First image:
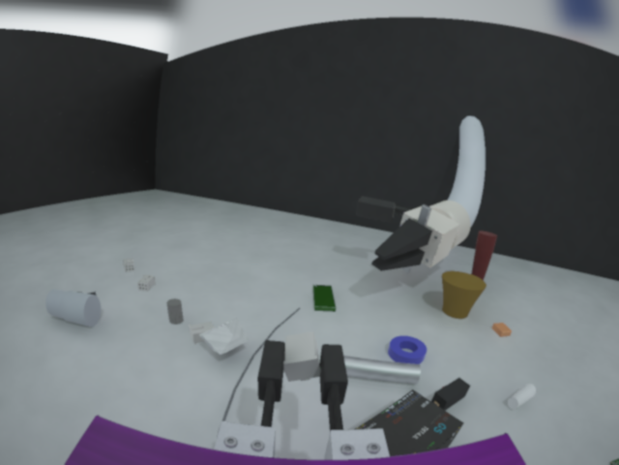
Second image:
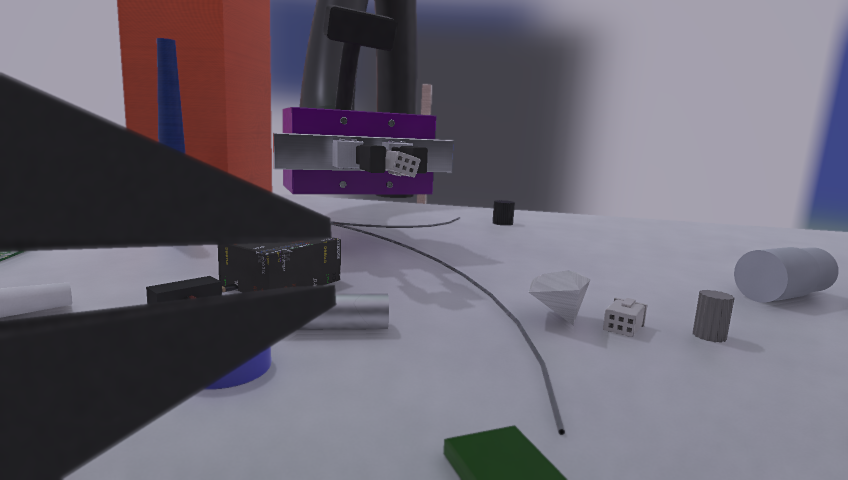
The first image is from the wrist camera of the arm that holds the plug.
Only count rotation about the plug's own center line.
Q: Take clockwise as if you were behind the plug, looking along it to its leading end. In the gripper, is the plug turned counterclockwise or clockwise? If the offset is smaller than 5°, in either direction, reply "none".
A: Counterclockwise
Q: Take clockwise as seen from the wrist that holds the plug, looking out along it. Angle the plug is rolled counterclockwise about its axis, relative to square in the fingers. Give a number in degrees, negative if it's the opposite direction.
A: +17
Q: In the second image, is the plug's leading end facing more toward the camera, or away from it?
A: Toward
